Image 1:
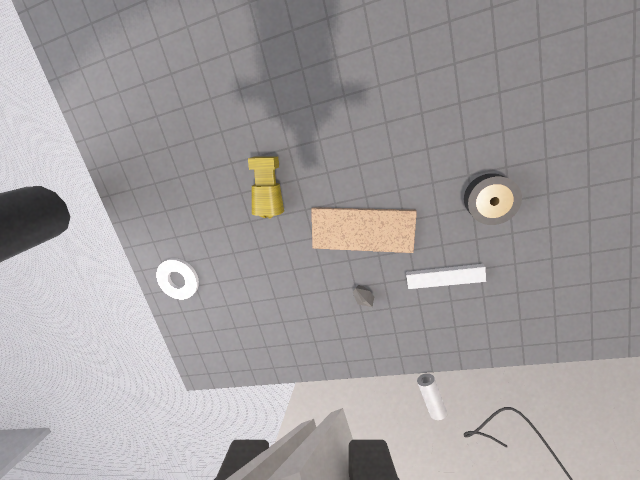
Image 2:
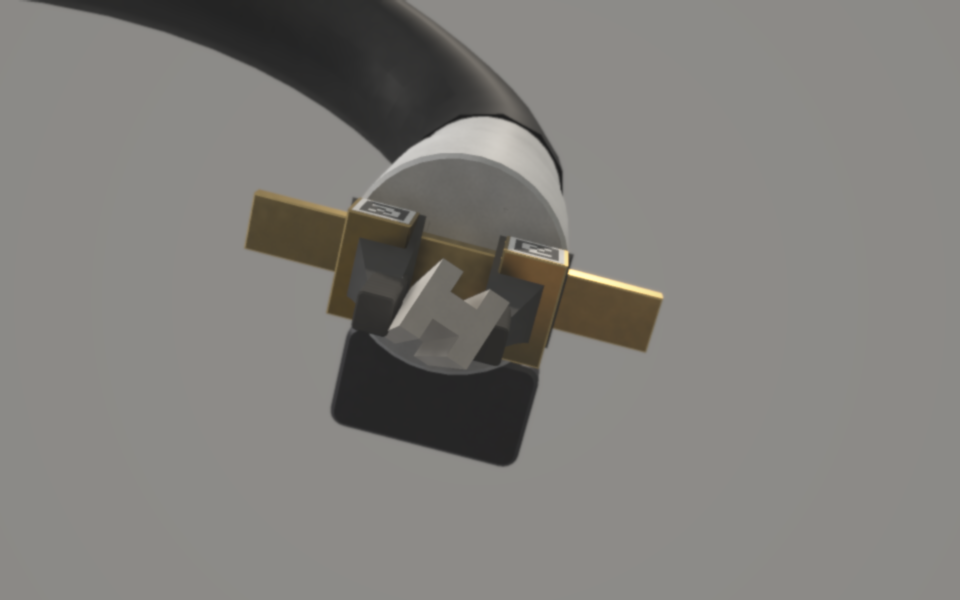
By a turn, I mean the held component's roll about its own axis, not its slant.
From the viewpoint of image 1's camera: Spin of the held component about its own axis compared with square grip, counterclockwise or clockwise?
Counterclockwise
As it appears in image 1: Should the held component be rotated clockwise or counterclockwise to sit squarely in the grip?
Clockwise
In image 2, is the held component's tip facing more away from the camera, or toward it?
Toward
